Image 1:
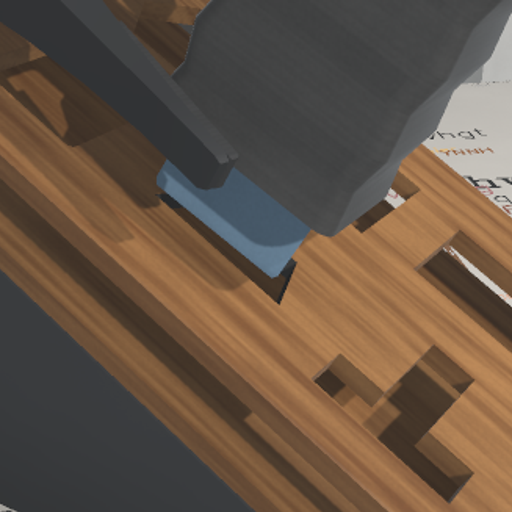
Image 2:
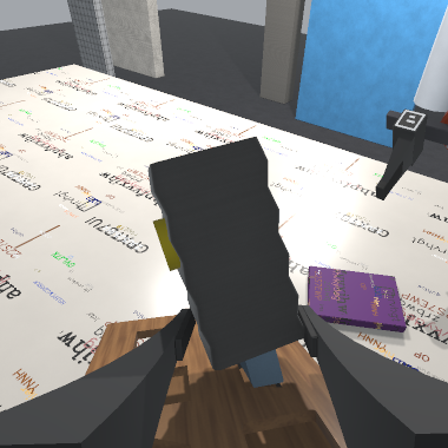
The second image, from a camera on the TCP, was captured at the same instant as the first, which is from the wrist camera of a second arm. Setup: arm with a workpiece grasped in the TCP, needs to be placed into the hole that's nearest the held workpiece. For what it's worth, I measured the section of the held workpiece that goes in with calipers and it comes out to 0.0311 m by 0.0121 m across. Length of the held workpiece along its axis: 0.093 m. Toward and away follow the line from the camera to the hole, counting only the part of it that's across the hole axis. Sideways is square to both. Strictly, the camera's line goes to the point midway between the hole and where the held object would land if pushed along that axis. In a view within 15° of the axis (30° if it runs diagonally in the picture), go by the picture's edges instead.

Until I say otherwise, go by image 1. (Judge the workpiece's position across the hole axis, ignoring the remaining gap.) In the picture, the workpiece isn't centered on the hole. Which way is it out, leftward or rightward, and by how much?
Leftward, 3.0 mm

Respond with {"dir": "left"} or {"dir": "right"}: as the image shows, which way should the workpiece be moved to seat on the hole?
{"dir": "right"}

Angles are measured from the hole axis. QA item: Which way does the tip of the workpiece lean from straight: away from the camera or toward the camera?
The tip leans 11° toward the camera.

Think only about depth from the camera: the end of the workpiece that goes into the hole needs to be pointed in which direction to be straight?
Away from the camera

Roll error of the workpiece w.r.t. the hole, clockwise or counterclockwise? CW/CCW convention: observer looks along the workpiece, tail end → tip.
counterclockwise

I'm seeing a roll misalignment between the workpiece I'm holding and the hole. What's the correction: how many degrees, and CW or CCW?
4° CW

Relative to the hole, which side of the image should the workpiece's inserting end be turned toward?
Right

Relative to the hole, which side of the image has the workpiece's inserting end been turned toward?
Left
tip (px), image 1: (225, 223)
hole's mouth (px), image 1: (235, 236)
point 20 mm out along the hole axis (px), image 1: (280, 163)
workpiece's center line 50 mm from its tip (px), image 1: (369, 5)
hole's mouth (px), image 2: (256, 370)
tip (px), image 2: (258, 370)
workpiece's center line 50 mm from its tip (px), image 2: (228, 265)
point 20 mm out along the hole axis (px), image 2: (253, 329)
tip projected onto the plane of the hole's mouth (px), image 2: (259, 373)
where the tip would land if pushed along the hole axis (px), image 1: (223, 228)

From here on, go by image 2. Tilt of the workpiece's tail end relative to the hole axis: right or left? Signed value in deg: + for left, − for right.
11

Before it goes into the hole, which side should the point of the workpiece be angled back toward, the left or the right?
It should be angled back toward the left.

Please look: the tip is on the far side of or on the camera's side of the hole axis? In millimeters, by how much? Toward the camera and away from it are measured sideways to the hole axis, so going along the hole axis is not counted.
camera's side, 2.8 mm

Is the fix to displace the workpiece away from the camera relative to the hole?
Yes
